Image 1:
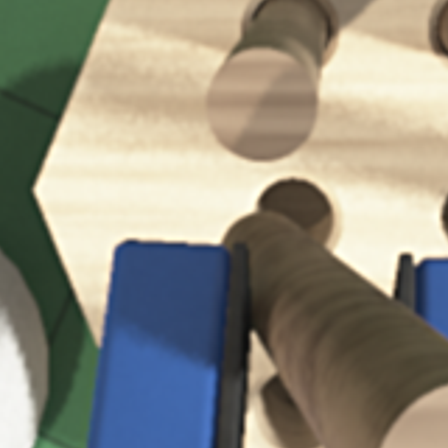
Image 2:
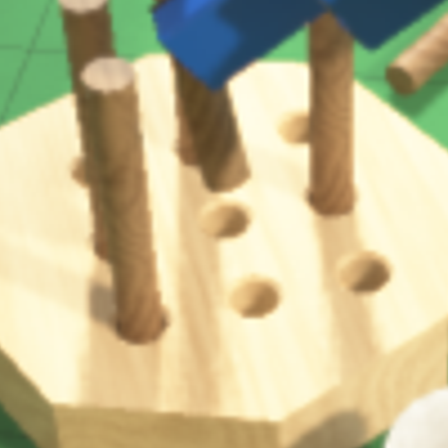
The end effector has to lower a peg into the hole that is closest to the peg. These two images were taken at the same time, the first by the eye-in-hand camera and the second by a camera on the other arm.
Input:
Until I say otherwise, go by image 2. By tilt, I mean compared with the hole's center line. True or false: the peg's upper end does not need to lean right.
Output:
false
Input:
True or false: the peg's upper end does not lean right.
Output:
true
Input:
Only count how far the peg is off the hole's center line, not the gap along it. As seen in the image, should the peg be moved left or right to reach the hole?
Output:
Right
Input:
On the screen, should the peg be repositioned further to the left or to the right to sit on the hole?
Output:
It should be repositioned further to the right.
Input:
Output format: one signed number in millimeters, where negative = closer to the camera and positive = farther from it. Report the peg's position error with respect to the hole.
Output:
-2.5
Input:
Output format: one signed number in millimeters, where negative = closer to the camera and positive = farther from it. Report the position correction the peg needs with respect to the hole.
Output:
2.5
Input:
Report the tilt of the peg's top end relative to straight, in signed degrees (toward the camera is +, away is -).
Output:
-8°
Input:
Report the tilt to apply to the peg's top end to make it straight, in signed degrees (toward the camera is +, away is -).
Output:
+8°
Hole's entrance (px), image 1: [292, 220]
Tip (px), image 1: [262, 257]
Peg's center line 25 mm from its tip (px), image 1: [299, 298]
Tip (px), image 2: [227, 178]
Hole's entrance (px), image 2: [253, 296]
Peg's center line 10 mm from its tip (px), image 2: [214, 132]
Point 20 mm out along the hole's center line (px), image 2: [249, 221]
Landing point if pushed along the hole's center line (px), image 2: [235, 307]
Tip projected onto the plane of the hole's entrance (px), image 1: [278, 185]
